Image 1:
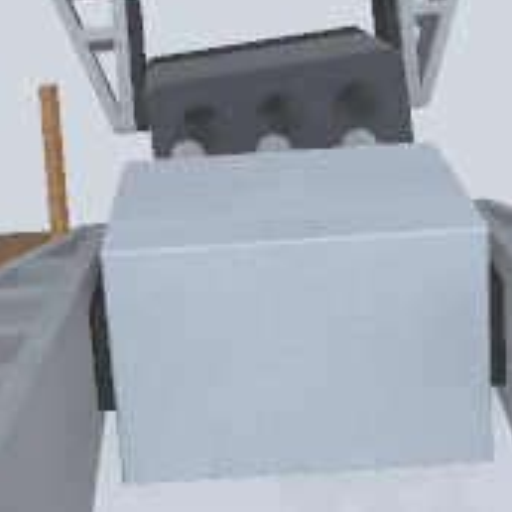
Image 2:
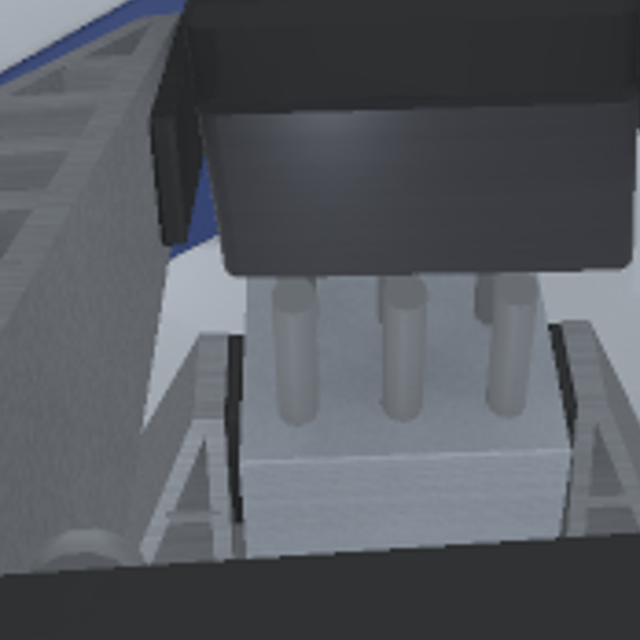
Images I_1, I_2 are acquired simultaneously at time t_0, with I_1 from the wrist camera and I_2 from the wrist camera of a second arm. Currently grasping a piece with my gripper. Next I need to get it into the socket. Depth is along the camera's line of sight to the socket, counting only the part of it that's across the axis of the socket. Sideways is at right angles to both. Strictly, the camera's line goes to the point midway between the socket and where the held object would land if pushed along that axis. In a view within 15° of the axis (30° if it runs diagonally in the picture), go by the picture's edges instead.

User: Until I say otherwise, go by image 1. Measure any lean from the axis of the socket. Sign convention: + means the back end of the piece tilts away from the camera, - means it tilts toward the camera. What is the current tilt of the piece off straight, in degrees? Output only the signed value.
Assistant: +2.7

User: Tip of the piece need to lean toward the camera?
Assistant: No

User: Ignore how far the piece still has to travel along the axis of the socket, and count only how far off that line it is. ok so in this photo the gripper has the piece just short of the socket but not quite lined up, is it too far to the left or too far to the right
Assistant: too far to the left

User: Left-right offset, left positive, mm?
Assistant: 3.6 mm

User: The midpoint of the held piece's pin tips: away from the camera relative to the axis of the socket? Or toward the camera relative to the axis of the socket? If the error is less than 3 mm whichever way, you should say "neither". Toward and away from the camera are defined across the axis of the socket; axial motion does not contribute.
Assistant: neither

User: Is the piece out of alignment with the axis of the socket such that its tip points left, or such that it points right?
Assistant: Right

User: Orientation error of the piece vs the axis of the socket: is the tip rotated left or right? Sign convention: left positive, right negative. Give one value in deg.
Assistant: -5.5

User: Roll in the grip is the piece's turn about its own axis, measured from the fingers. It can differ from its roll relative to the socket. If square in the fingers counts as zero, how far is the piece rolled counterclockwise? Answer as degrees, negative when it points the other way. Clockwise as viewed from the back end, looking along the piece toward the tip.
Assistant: 0.0

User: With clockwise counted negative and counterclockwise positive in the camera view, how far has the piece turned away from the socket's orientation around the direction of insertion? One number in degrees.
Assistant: -4.4°

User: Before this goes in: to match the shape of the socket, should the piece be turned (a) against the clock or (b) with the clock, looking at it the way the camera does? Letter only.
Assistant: a

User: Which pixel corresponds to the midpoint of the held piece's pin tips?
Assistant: (276, 191)

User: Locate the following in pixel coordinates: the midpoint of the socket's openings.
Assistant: (286, 155)

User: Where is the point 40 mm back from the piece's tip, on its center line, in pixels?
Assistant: (296, 327)

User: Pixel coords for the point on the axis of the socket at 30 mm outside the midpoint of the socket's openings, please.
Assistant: (317, 213)

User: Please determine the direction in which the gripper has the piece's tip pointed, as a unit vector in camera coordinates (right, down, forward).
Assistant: [-0.01, -0.21, 0.98]

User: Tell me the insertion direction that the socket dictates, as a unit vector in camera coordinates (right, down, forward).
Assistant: [-0.07, -0.13, 0.99]

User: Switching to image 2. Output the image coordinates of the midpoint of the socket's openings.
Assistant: (425, 173)

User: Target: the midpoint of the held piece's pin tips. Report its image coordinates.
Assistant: (401, 245)

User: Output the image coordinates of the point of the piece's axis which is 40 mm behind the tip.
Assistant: (396, 456)

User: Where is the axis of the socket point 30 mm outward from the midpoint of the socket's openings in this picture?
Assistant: (438, 368)

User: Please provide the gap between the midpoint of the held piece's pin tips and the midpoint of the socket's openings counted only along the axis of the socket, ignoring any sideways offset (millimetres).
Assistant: 12.1 mm

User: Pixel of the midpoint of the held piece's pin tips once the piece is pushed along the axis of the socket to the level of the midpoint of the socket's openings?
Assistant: (395, 163)

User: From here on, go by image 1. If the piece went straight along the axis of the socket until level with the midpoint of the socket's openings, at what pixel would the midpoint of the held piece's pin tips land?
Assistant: (266, 170)

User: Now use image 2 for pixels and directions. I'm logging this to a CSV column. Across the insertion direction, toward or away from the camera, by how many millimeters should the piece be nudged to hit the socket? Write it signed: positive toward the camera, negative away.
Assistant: 1.9
